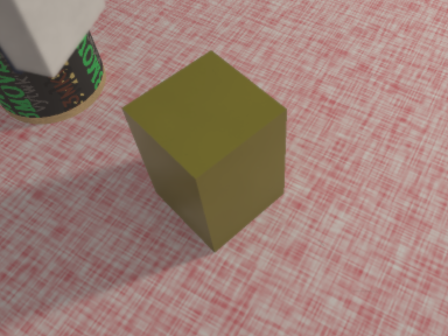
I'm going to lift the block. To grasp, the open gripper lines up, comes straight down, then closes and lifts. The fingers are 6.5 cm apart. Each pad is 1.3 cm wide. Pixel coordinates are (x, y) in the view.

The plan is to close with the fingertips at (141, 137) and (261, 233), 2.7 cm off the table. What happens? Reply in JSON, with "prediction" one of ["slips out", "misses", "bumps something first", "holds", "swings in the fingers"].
{"prediction": "holds"}
